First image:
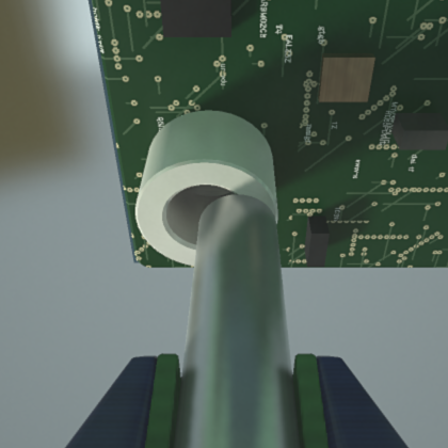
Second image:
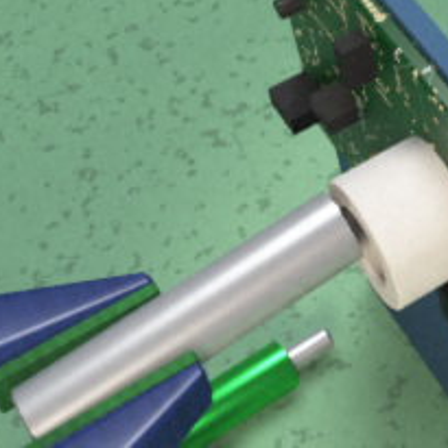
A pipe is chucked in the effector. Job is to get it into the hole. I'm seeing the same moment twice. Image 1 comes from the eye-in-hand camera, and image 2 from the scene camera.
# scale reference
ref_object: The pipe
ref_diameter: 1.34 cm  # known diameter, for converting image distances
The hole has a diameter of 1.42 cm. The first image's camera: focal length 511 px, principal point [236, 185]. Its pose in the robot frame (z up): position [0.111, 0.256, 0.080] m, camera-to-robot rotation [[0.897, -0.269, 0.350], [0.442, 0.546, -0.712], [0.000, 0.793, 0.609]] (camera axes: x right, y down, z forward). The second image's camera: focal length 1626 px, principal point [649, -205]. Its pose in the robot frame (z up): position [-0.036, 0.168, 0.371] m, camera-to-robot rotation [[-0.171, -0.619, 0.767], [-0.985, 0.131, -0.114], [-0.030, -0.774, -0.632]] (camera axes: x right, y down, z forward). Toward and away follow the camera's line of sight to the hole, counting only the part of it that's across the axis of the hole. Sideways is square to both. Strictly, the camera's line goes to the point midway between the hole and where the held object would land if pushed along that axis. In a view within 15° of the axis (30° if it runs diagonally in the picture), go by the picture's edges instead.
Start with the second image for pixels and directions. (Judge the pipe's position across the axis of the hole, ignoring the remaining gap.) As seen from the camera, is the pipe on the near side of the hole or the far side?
far
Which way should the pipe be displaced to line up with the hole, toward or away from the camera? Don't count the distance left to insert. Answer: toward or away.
toward
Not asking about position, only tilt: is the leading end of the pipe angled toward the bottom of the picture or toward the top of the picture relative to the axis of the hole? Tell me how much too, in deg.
4° up
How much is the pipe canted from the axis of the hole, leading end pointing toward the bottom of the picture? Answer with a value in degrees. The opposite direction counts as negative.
-4
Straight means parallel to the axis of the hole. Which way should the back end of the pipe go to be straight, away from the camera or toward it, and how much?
Toward the camera, 5 degrees.
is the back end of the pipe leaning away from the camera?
yes
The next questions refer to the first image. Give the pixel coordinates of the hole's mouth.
[206, 219]
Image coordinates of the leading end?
[237, 227]
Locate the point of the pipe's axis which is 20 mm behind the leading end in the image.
[237, 312]
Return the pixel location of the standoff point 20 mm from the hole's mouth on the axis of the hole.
[200, 312]
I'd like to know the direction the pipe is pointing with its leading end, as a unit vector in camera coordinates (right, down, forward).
[0.00, -0.52, 0.85]
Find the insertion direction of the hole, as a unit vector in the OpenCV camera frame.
[0.00, -0.61, 0.79]
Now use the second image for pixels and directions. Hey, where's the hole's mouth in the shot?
[363, 246]
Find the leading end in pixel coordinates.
[342, 223]
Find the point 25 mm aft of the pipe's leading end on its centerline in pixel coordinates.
[211, 309]
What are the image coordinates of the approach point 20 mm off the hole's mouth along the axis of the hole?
[255, 308]
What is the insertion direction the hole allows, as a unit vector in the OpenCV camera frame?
[0.81, -0.39, 0.44]
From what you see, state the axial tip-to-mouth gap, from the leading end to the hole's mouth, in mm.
1
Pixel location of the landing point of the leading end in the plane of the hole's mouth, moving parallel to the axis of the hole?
[347, 221]
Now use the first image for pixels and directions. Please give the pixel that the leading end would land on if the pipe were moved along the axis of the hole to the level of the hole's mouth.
[237, 223]
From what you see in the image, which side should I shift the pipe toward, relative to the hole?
The left
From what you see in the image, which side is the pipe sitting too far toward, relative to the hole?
The right
